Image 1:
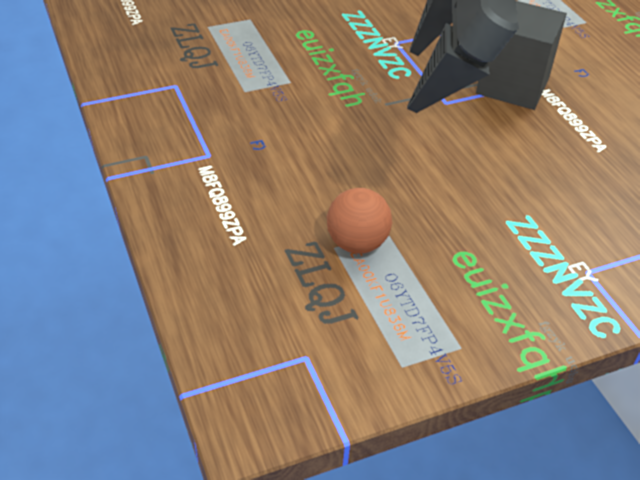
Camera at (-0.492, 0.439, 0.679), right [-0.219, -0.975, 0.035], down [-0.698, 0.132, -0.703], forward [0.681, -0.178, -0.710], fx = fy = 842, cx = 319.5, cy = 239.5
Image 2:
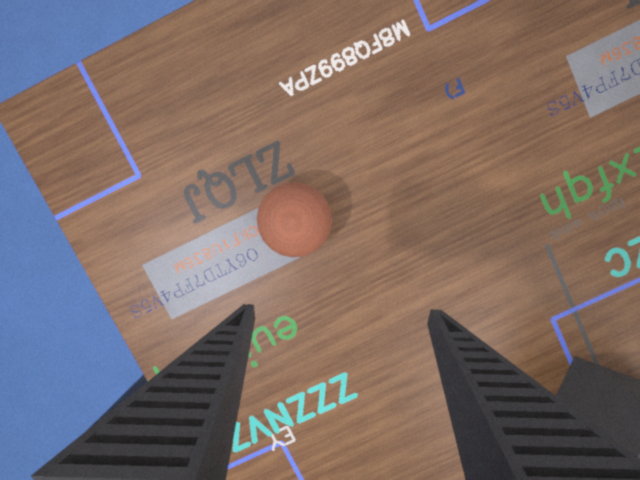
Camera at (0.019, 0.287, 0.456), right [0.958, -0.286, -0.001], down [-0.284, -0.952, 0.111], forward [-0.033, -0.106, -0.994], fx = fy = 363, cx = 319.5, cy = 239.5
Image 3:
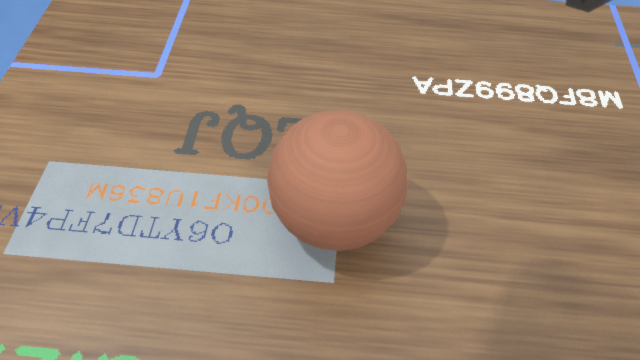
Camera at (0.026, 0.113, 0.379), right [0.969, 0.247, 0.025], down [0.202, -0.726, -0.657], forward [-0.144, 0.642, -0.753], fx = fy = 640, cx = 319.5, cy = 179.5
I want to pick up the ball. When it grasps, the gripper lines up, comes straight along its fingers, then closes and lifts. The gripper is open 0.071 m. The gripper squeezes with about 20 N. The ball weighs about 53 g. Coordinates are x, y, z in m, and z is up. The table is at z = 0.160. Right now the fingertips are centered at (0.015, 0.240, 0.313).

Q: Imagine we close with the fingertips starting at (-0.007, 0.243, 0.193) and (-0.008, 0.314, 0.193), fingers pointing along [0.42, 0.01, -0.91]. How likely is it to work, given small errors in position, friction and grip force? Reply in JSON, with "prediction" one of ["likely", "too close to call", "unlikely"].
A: {"prediction": "likely"}
